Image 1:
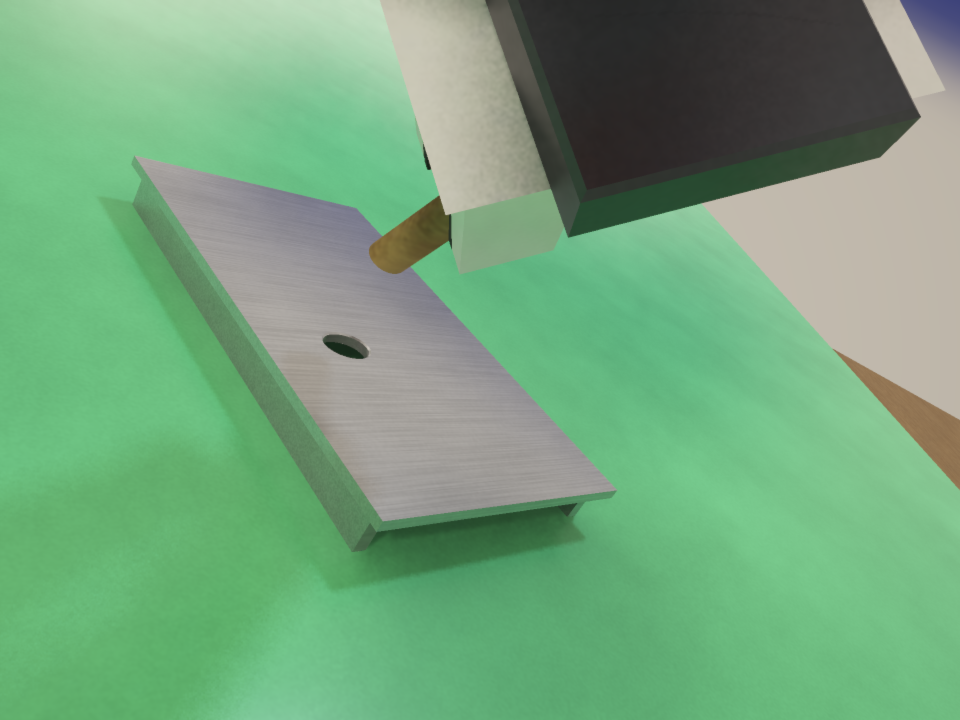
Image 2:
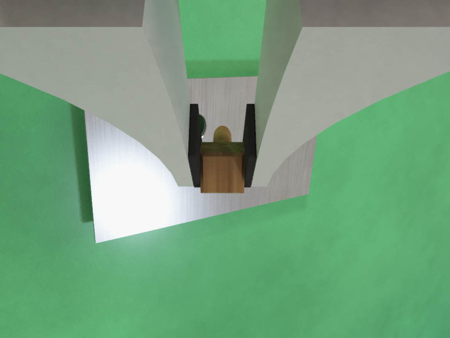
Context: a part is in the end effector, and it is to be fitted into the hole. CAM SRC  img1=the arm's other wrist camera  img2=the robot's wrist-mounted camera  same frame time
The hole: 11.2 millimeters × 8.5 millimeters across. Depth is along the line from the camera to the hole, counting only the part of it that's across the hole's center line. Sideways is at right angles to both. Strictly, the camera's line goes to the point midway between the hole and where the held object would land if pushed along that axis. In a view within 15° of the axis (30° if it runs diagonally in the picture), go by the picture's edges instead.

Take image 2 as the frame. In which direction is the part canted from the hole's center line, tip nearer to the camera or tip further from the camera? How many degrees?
25° further
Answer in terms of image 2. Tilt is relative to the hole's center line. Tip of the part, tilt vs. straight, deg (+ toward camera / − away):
-25°
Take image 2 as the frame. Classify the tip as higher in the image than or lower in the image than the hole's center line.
Higher
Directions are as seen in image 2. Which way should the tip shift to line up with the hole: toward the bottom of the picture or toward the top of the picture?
Down
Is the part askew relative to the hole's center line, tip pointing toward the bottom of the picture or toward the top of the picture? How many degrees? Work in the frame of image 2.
16° up
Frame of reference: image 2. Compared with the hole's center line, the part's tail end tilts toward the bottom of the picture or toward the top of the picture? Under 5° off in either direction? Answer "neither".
Down
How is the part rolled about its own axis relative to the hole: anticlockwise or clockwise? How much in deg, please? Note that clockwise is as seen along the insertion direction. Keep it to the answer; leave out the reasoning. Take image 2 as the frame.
3° anticlockwise
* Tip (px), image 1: (387, 257)
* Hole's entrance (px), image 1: (347, 345)
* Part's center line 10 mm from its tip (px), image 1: (421, 234)
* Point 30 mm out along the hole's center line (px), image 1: (412, 224)
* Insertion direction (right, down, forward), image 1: [-0.48, 0.79, 0.38]
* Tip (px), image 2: (222, 137)
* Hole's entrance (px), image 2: (197, 127)
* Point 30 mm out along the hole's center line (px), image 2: (232, 147)
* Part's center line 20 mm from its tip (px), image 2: (222, 155)
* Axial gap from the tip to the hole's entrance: 21.9 mm
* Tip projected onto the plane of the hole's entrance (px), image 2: (197, 123)
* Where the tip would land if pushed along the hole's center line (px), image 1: (341, 345)
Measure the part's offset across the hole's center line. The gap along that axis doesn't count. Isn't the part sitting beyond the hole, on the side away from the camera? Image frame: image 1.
No
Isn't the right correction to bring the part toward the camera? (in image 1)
No
